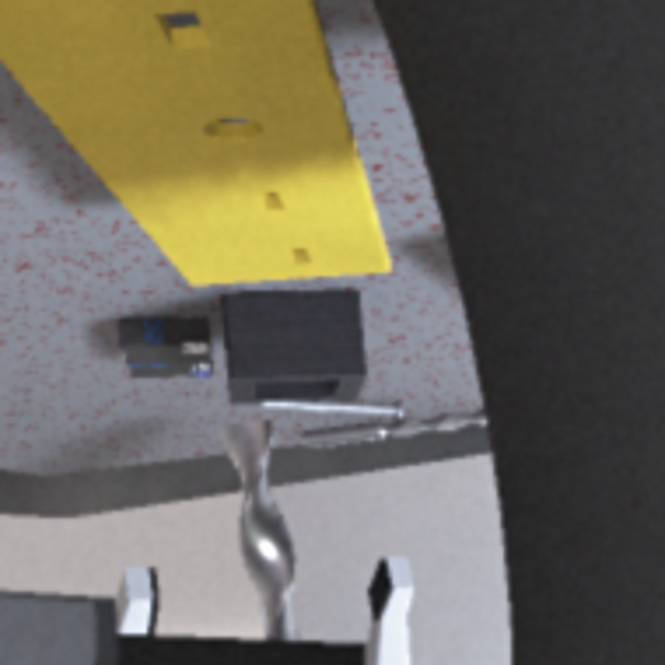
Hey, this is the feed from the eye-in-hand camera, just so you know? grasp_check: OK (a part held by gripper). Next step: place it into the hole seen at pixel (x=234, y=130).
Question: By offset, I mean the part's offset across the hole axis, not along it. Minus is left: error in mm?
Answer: -1.6 mm
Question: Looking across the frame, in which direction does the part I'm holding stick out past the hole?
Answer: To the left.
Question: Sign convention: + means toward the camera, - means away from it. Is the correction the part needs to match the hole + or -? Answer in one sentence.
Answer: The correction is -.
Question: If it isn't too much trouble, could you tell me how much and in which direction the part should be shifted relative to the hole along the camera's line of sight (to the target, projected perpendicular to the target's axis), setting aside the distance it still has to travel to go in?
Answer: 8.8 mm away from the camera
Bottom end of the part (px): (244, 423)
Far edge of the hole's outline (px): (235, 140)
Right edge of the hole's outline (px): (263, 130)
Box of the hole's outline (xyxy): [205, 119, 263, 140]
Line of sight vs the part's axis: 84°
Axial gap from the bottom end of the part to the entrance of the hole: 34.4 mm
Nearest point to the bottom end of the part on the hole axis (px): (261, 436)
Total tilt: 7°
